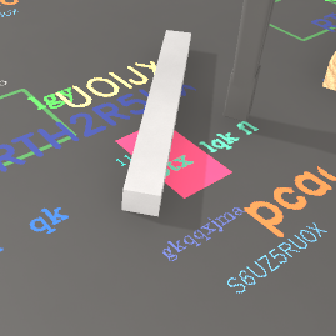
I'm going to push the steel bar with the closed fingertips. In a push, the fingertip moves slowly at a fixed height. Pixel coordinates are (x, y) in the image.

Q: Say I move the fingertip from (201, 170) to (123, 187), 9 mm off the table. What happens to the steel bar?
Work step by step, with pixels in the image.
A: In the image, it goes mostly left.
The center of mass is at (162, 104).
The push's line passes below the center of mass.
Pushing left, below the center of mass, turns it clockwise.
Answer: It slides, and turns clockwise by about 15° (seen from above).
